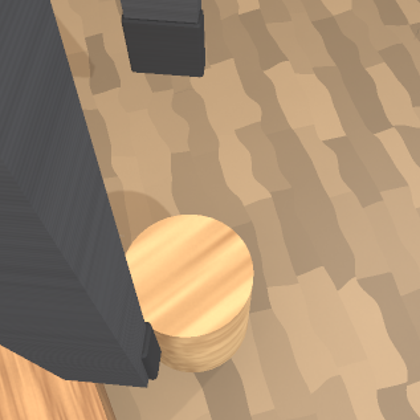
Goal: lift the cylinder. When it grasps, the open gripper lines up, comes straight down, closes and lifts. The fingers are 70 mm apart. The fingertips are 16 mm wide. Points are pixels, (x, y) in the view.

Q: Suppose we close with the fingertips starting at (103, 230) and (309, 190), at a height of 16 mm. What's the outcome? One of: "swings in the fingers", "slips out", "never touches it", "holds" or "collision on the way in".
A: never touches it
